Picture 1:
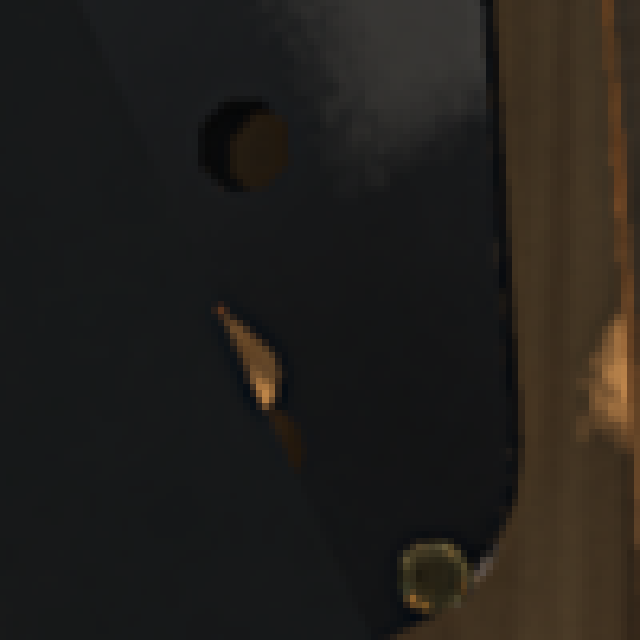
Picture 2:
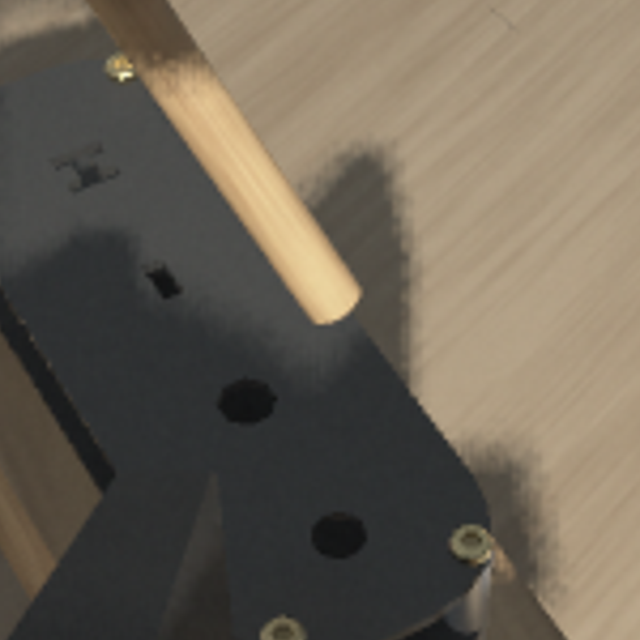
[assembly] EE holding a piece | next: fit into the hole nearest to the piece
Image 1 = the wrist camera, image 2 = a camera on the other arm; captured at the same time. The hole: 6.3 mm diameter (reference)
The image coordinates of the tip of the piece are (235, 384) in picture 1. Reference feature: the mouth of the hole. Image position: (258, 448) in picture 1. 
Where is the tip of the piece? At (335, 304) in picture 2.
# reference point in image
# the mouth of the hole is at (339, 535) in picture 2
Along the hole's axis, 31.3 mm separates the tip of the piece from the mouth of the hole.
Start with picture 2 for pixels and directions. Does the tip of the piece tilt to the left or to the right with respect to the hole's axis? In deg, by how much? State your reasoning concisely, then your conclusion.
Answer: Tip at (335, 304)
30 mm back along its center line: (170, 64)
If it were straight, that would be at (325, 74)
The difference has a component of 157.5 px to the left
At about 11.45 px/mm, that's 157.5 / 11.45 = 13.8 mm
Its back end leans asin(13.8 / 30) = 27° that way, so its tip points to the right
Answer: Right, 27°
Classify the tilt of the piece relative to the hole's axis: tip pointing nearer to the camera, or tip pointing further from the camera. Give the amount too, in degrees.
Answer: Nearer, 14°
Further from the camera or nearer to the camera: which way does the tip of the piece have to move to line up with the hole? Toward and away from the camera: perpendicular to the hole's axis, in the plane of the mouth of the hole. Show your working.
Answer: Tip at (335, 304), hole at (339, 535)
Gap along the axis ≈ 31.3 mm
Pushed straight in, it lands at (344, 486)
Its miss has a component of 48.2 px further from the camera
Scale that way ≈ 7.28 px/mm
Offset = 48.2 / 7.28 = 6.6 mm
Answer: Nearer
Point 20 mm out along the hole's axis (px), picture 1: (210, 465)
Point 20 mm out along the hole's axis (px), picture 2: (333, 426)
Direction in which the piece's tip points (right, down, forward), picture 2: [0.44, 0.63, 0.64]
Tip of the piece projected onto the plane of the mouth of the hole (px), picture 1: (307, 370)
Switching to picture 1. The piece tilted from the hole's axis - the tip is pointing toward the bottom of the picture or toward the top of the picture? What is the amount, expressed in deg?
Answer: Can't tell exactly from this view: probably between 14° down and 48° down. A closer look or another angle would help.
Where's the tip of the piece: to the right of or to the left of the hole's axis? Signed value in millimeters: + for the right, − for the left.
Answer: +3.6
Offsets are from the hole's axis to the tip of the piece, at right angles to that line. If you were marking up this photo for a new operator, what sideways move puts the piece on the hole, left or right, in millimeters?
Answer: Left, 3.6 mm
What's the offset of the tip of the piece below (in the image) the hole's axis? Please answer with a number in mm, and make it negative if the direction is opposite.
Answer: -5.6
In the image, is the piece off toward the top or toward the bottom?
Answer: Top
